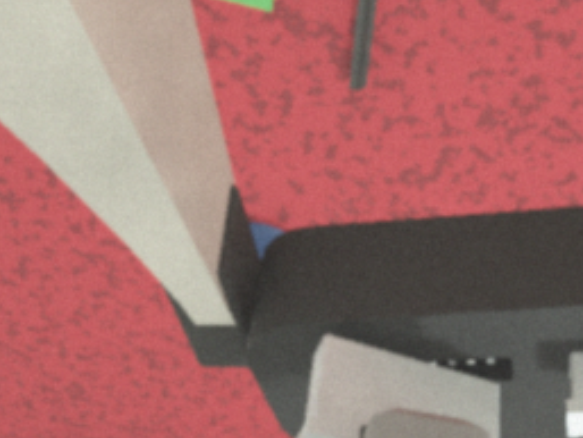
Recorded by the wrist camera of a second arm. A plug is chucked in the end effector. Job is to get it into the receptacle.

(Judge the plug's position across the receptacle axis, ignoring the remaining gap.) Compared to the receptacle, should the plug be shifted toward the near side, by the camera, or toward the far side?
Toward the far side, 4.0 mm.

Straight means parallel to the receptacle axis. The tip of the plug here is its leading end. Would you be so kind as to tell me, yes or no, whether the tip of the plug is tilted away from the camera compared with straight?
Yes

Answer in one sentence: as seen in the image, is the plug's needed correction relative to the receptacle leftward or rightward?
Its needed correction is rightward.

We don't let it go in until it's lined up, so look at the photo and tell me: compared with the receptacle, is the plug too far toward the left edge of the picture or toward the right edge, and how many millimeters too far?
Toward the left edge, 2.0 mm

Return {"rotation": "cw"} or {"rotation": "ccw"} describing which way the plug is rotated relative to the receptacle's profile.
{"rotation": "cw"}
